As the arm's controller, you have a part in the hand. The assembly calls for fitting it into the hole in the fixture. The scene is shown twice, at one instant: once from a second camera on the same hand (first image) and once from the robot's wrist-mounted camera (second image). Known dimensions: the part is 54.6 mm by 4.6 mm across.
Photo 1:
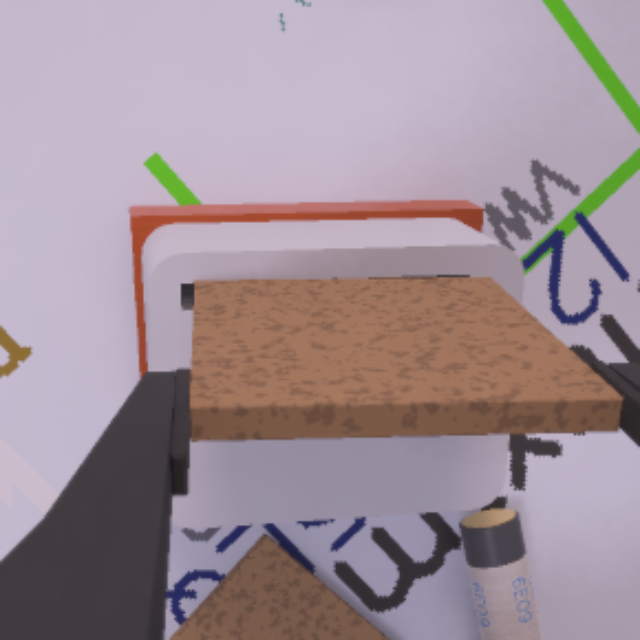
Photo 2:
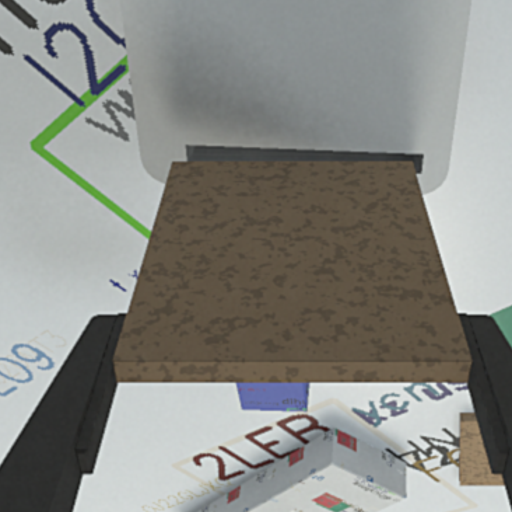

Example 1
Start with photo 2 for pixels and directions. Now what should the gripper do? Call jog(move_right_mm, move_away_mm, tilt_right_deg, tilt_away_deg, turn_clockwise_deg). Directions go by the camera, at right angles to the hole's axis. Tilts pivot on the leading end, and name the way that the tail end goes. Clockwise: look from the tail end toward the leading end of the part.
jog(2.0, -1.4, -5, 1, 0)
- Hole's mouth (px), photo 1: (328, 292)
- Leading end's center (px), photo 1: (343, 290)
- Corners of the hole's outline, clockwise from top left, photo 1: (180, 283), (469, 274), (467, 300), (181, 310)
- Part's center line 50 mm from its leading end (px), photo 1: (385, 373)
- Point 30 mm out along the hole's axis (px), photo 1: (364, 334)
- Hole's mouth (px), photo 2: (303, 159)
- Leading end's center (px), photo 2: (292, 170)
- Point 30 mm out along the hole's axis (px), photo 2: (291, 225)
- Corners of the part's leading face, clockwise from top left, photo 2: (172, 161), (412, 161), (410, 179), (174, 179)
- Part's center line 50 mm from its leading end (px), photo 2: (292, 298)
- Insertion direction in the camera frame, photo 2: [0.09, -0.58, 0.81]
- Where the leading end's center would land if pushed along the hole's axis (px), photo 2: (293, 163)
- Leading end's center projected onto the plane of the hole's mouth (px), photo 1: (339, 286)
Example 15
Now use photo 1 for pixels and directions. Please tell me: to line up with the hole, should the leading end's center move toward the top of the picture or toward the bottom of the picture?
Down
